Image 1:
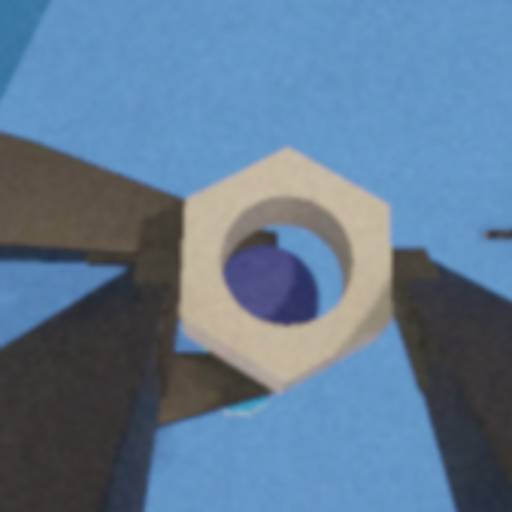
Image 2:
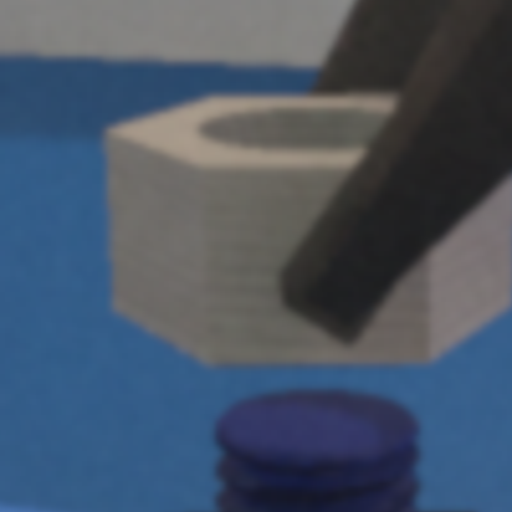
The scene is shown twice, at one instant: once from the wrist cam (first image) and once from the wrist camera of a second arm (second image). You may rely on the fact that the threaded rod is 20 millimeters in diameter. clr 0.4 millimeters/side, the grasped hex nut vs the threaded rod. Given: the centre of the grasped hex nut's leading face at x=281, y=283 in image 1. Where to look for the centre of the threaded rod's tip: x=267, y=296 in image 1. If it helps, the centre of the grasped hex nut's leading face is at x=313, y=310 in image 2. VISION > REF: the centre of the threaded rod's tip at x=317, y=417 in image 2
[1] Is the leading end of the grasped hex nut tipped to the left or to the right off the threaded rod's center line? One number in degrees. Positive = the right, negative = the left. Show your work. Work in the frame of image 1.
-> Leading end at x=281, y=283
10 mm back along its center line: x=284, y=270
If it were straight, that would be at x=287, y=270
The difference has a component of 2.6 px to the left
At about 6.18 px/mm, that's 2.6 / 6.18 = 0.4 mm
Its rear end leans asin(0.4 / 10) = 2° that way, so its leading end points to the right
=> 2
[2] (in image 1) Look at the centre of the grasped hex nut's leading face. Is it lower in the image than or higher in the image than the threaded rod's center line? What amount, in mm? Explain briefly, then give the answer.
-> Leading end at x=281, y=283, threaded rod at x=267, y=296
Gap along the axis ≈ 10.0 mm
Pushed straight on, it lands at x=277, y=295
Its miss has a component of 1.3 px toward the top of the picture
Scale that way ≈ 5.48 px/mm
Offset = 1.3 / 5.48 = 0.2 mm
=> 0.2 mm higher
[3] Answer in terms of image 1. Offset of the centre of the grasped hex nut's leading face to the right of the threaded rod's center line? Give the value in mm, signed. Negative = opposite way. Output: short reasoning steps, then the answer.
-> Leading end at x=281, y=283, threaded rod at x=267, y=296
Gap along the axis ≈ 10.0 mm
Pushed straight on, it lands at x=277, y=295
Its miss has a component of 9.6 px to the right
Scale that way ≈ 5.53 px/mm
Offset = 9.6 / 5.53 = 1.7 mm
=> 1.7
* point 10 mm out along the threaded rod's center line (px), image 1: x=271, y=284
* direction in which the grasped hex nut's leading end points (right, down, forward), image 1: [-0.02, 0.33, 0.94]
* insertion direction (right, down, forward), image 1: [-0.06, 0.33, 0.94]
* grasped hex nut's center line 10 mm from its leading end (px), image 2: x=312, y=204
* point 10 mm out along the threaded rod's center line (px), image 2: x=316, y=314
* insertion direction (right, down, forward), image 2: [0.01, 0.95, 0.31]
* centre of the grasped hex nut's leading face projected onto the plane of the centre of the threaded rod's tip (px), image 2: x=313, y=412
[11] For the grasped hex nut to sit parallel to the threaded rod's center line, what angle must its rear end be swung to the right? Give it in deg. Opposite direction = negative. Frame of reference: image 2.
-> 0
